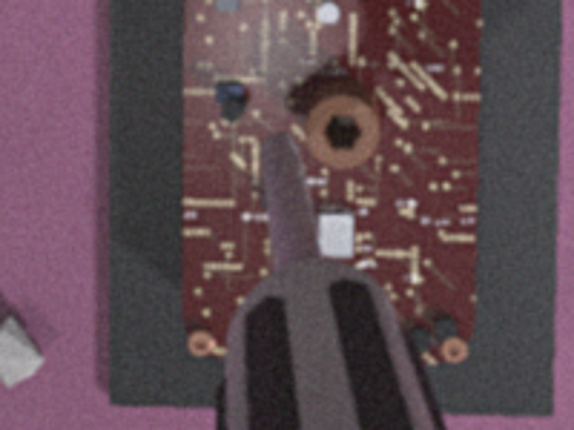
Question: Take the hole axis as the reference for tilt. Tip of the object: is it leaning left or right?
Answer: Left.
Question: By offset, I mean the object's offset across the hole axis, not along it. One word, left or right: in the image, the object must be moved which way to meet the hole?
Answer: right
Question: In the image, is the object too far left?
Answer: Yes
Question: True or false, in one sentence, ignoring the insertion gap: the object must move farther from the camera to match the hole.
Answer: False, it must not move farther from the camera.
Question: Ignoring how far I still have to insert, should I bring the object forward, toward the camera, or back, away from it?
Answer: I should bring it forward.
